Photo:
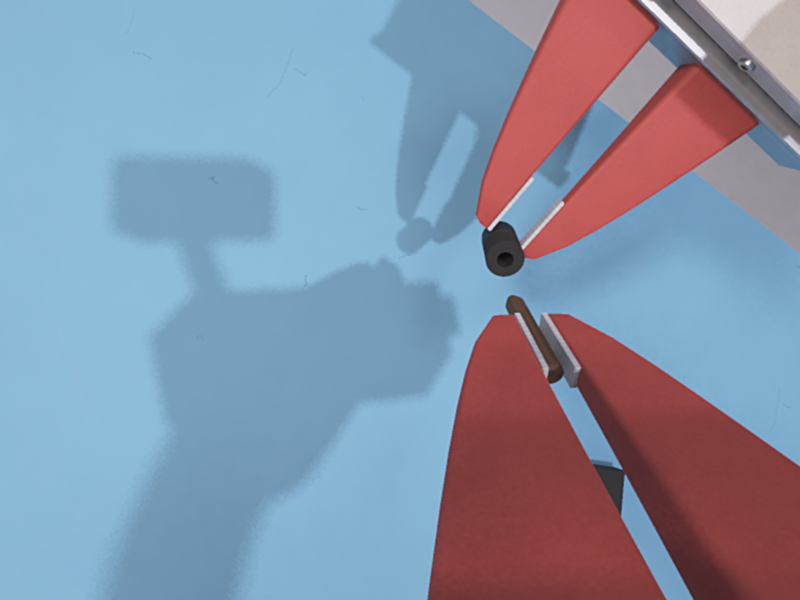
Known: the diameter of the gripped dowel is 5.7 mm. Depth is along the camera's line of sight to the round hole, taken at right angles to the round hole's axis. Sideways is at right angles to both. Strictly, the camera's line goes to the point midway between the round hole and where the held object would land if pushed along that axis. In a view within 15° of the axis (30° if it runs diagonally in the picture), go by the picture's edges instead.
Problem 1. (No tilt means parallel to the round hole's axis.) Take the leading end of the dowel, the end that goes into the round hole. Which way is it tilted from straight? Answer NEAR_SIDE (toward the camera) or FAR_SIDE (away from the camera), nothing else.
NEAR_SIDE

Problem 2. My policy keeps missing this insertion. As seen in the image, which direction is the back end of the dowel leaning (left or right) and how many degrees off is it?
Right, 6 degrees

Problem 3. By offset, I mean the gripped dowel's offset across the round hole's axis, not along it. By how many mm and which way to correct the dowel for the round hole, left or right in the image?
1.3 mm right

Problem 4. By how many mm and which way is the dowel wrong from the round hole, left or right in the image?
1.3 mm left

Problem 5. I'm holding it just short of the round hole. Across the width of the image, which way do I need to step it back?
To the right.
